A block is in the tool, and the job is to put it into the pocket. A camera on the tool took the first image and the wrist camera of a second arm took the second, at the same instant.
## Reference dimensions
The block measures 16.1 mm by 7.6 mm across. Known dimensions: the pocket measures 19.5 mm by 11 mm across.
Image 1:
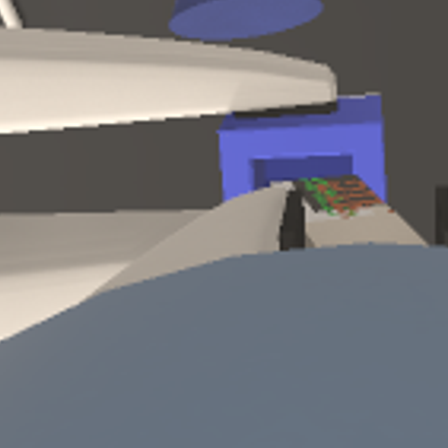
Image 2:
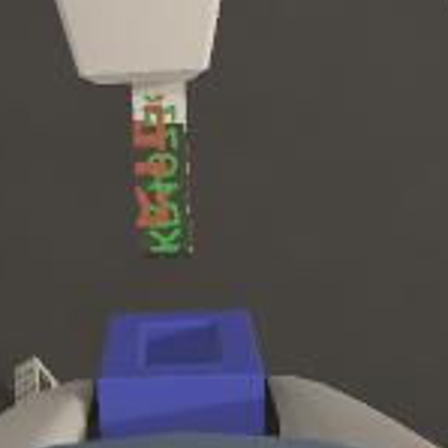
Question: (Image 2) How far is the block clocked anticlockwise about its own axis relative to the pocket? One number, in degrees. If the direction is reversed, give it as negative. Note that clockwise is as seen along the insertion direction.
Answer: -1.4
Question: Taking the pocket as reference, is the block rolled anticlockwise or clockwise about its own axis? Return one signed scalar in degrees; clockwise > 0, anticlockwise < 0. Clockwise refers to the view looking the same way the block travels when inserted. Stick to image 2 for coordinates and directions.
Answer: 1.4
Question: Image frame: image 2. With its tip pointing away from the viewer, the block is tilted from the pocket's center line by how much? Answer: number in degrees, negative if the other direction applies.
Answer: -16.5
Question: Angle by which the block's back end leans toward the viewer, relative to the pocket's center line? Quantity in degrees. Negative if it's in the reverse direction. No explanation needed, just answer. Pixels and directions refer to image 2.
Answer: -16.5
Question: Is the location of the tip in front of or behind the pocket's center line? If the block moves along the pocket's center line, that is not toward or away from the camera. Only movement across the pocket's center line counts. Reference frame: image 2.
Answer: behind
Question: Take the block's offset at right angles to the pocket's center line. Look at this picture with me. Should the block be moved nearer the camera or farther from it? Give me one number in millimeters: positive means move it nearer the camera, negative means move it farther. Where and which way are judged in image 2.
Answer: +3 mm
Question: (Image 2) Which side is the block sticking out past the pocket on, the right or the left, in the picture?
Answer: left
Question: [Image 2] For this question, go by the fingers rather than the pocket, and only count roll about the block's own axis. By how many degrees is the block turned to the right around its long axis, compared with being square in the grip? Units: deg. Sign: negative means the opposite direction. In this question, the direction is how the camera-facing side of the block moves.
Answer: 0.1
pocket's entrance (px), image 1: (303, 184)
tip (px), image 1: (313, 197)
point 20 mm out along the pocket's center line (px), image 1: (298, 219)
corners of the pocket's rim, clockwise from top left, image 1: (252, 160), (351, 155), (355, 209), (256, 213)
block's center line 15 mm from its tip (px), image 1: (334, 223)
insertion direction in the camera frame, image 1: [0.07, -0.22, 0.97]
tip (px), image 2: (166, 255)
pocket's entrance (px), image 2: (179, 340)
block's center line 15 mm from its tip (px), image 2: (162, 158)
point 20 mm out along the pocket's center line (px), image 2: (175, 214)
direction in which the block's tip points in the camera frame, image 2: [0.04, 1.00, 0.00]
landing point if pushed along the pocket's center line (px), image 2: (169, 336)
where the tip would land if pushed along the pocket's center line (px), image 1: (316, 176)
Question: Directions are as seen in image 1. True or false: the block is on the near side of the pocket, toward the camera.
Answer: True
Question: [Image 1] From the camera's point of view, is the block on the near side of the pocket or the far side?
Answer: The near side.
